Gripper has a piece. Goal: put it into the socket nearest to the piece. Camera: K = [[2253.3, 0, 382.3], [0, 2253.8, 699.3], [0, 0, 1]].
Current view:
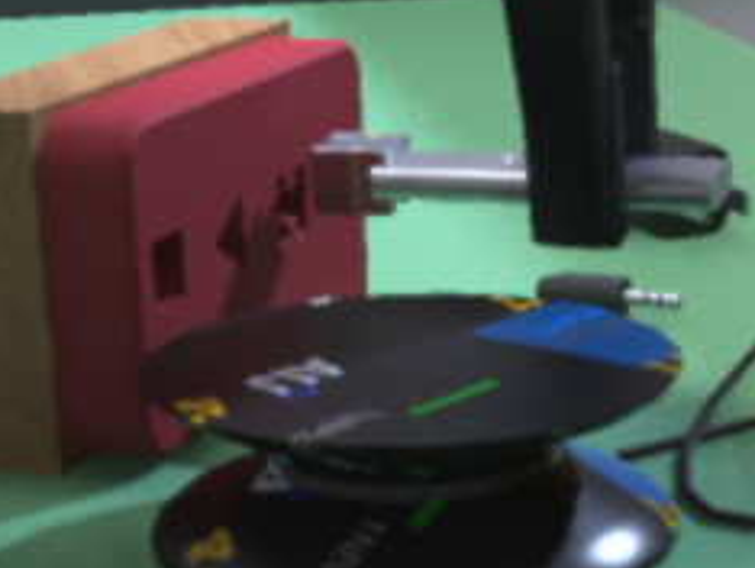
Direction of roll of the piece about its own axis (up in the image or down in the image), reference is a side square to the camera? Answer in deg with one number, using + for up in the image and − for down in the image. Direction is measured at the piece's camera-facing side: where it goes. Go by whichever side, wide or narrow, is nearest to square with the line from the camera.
-17

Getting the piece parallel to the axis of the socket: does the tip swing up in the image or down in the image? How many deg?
Up, 1 degree

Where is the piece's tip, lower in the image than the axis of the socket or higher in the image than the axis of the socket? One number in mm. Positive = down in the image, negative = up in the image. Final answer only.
-7.1

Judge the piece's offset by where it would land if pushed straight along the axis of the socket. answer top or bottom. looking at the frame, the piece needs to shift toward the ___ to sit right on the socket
bottom

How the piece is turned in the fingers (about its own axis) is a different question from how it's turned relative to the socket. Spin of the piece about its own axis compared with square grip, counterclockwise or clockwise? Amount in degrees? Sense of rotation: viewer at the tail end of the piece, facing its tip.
Clockwise, 7 degrees

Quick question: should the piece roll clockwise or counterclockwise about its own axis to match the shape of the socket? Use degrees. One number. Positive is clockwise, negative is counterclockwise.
+6
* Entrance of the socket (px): (292, 205)
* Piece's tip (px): (323, 172)
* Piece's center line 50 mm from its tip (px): (546, 179)
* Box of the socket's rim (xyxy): [278, 168, 306, 242]
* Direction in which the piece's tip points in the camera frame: [-0.92, -0.11, 0.36]

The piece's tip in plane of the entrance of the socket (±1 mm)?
No
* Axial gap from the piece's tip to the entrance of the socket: 7.3 mm
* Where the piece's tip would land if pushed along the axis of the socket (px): (291, 171)
